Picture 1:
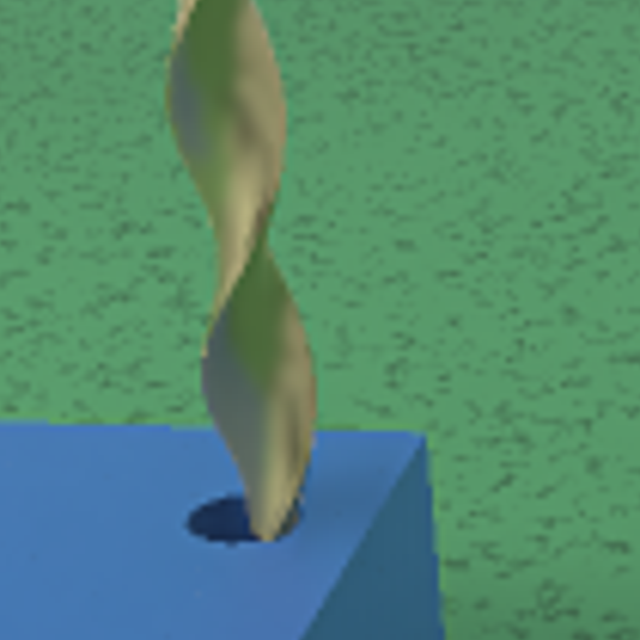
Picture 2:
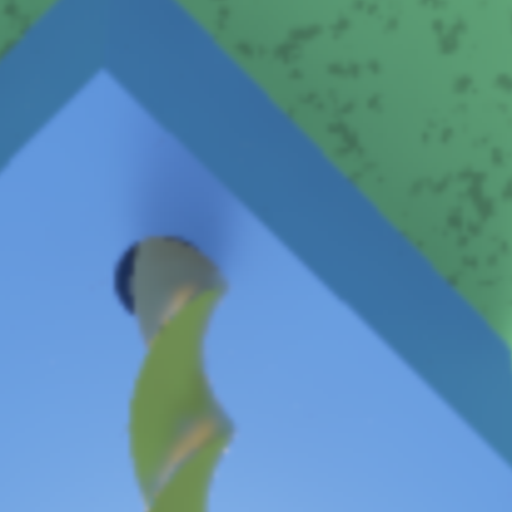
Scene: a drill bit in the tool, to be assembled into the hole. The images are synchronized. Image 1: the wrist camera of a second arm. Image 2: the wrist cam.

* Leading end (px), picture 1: (274, 516)
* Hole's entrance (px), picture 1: (243, 517)
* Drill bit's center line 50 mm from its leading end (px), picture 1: (216, 29)
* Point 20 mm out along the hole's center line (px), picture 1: (222, 331)
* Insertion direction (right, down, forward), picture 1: [0.15, 0.91, 0.37]
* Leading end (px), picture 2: (181, 264)
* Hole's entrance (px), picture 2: (163, 281)
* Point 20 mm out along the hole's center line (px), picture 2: (160, 375)
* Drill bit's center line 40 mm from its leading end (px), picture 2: (183, 471)
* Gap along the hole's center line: 0 mm
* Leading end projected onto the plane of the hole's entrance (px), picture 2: (181, 263)
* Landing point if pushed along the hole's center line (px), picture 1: (274, 518)

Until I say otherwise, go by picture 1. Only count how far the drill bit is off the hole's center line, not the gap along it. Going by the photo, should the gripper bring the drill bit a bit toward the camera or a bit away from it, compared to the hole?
A bit away from the camera, 1 mm.

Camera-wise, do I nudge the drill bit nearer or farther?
farther

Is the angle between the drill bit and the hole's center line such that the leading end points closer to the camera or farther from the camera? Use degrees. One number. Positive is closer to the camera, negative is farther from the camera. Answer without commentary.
-1

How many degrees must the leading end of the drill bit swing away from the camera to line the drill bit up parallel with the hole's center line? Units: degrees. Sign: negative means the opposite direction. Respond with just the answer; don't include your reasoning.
-1

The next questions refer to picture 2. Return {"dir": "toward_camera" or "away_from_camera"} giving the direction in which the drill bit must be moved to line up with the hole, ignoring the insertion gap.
{"dir": "away_from_camera"}

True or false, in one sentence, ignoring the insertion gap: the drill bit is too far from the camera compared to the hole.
False, it is not too far from the camera.
